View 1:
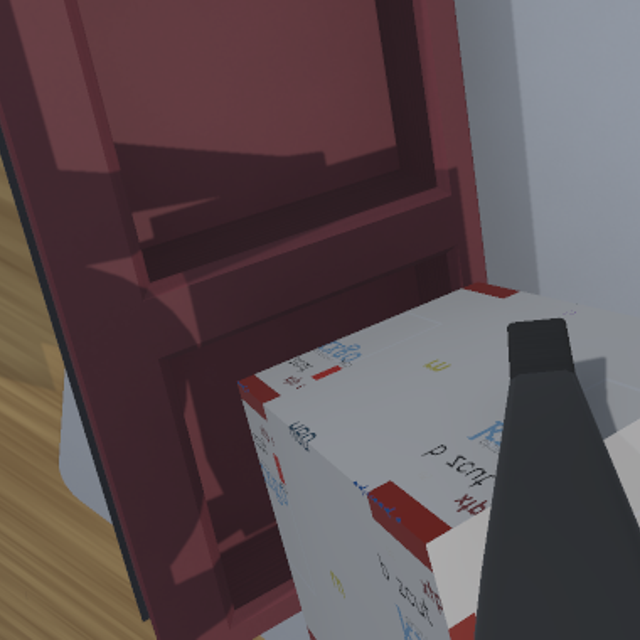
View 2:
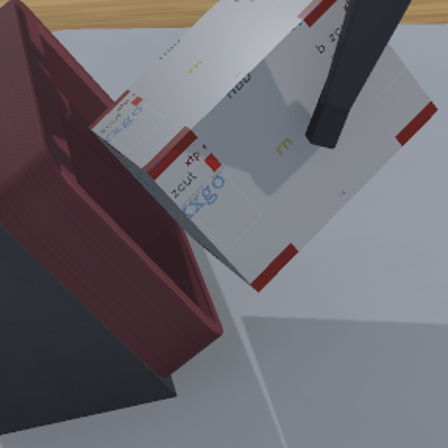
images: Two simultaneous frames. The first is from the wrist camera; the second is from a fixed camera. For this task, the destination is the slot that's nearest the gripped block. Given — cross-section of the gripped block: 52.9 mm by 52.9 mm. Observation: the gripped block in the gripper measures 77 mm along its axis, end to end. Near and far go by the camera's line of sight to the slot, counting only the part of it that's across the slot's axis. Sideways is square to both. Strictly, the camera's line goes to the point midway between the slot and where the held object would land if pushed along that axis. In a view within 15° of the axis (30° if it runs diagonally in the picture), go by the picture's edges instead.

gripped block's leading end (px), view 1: (400, 451)
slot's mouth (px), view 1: (348, 430)
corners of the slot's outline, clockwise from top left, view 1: (172, 364), (451, 256), (480, 480), (237, 617)
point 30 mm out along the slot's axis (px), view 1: (419, 513)
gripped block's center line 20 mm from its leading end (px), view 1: (447, 483)
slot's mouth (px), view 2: (131, 205)
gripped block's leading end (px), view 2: (170, 207)
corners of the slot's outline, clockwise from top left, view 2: (59, 103), (173, 223), (208, 315), (81, 184)
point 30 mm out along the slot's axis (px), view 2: (209, 144)
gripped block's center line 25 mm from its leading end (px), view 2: (229, 149)
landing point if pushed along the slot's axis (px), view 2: (147, 225)
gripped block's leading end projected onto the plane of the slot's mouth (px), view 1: (380, 429)
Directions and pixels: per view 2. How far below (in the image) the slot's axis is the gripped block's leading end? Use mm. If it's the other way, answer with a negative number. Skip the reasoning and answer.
7.7
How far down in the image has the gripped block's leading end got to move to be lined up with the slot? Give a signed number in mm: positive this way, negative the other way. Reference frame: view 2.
-7.7
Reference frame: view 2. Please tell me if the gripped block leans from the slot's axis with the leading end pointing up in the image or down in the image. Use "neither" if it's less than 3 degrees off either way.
down
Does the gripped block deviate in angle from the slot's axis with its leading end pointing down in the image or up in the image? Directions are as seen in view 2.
down
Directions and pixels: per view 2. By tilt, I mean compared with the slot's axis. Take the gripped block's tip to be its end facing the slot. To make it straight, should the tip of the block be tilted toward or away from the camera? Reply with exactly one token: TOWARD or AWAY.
AWAY
